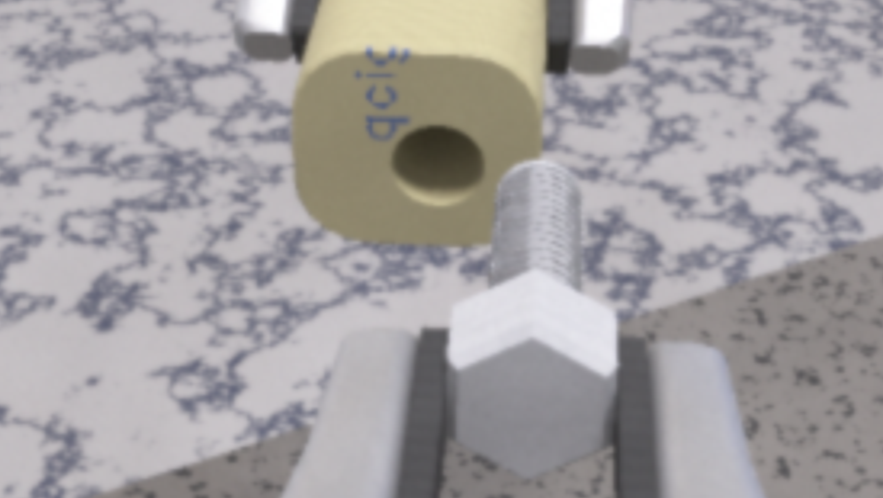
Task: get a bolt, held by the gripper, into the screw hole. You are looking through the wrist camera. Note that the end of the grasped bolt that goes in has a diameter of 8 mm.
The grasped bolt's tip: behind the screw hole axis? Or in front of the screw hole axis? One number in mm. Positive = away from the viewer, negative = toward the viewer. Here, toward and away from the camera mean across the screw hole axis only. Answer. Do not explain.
-2
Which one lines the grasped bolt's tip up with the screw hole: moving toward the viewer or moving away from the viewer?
Away
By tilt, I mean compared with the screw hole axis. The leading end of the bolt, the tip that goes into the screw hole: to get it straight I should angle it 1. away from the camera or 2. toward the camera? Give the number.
2
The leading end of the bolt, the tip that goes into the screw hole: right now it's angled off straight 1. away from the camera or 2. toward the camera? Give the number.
1
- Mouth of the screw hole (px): (437, 165)
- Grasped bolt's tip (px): (538, 197)
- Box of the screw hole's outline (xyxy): [391, 125, 484, 205]
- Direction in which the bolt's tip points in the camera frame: [0.04, -0.32, 0.95]
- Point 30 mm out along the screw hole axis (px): (408, 386)
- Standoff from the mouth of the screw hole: 7 mm
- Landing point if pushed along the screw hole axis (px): (540, 154)
